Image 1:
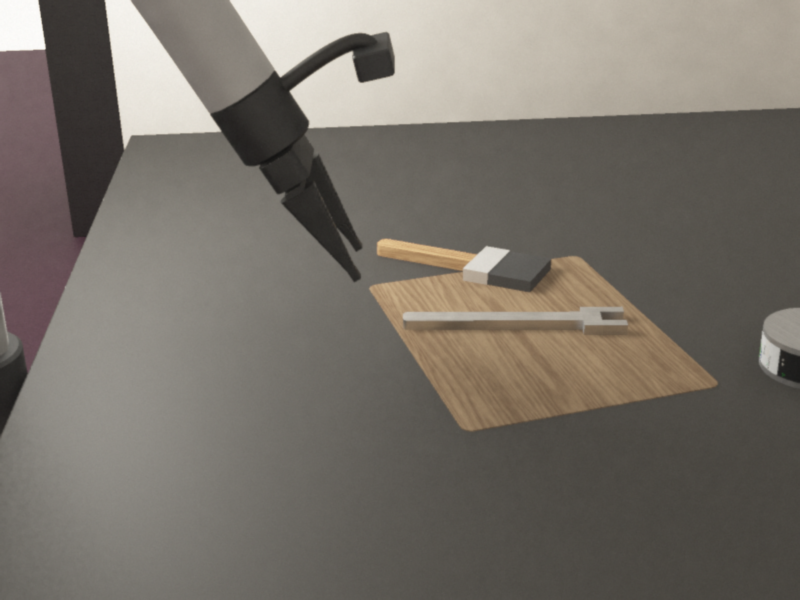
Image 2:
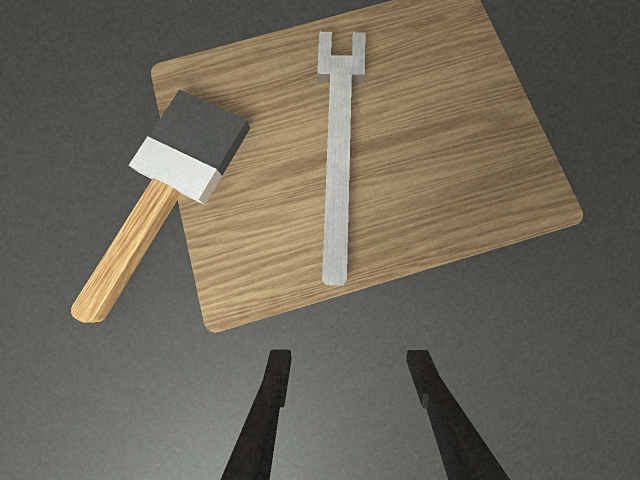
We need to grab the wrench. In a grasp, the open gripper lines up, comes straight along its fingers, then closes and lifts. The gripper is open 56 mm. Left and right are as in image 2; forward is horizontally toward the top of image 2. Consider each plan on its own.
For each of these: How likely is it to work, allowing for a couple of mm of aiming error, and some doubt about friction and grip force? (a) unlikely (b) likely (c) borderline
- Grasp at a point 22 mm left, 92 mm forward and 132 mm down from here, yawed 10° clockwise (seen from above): a
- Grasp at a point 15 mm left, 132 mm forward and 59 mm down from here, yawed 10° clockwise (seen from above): b
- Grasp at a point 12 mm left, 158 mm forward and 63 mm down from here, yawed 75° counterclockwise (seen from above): a
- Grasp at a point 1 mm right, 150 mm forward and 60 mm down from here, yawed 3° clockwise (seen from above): b
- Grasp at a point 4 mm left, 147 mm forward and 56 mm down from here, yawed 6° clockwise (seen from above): c
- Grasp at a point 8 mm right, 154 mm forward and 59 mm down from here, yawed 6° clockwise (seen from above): b
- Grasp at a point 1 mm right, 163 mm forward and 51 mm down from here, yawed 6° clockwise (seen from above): a
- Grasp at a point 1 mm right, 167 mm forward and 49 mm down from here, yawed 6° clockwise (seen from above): a
